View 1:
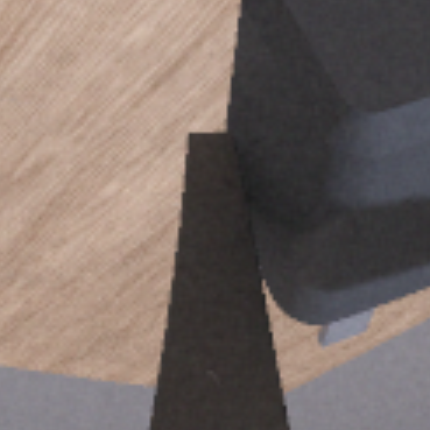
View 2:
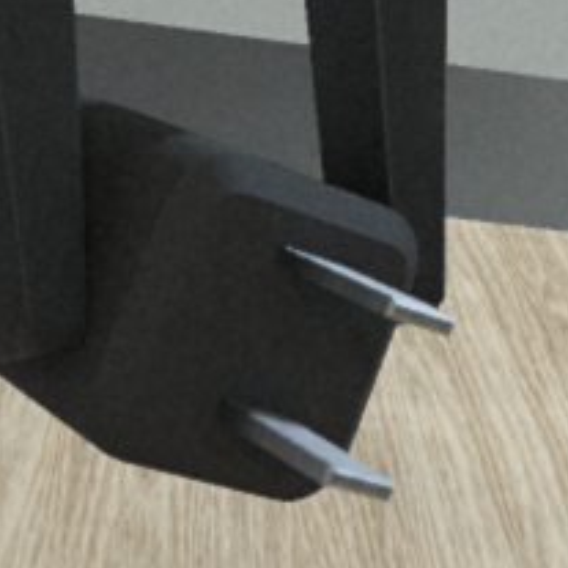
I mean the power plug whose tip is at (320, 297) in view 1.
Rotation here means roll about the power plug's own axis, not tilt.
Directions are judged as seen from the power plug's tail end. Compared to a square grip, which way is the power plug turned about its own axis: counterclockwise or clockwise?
counterclockwise
